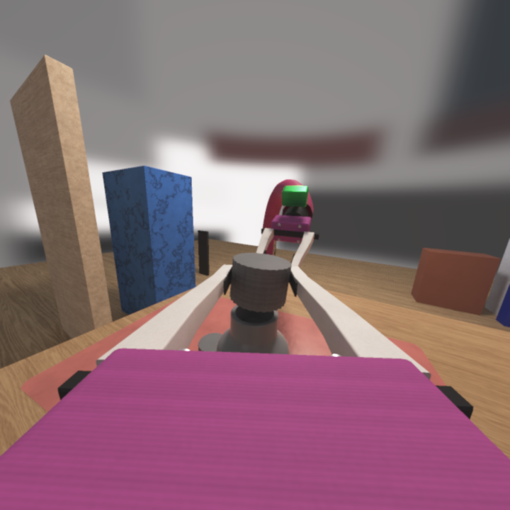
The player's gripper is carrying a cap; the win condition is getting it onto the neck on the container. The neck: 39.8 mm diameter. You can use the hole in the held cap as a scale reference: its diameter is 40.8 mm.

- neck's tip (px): (254,311)
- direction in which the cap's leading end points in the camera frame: [-0.11, 0.96, 0.24]
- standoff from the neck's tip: 15.1 mm
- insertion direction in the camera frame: [-0.04, 0.97, 0.23]
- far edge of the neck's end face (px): (255,300)
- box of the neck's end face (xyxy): [231, 300, 277, 325]
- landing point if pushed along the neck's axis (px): (256,313)
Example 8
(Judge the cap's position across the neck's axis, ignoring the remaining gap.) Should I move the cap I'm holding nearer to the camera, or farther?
I should move it farther.
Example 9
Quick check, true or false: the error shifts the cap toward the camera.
True
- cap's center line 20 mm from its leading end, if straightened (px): (258,273)
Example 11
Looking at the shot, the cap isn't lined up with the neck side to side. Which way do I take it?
Left
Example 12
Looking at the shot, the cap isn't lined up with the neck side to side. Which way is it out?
Right
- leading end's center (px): (257,296)
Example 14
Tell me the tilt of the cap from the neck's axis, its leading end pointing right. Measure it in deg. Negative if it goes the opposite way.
-4
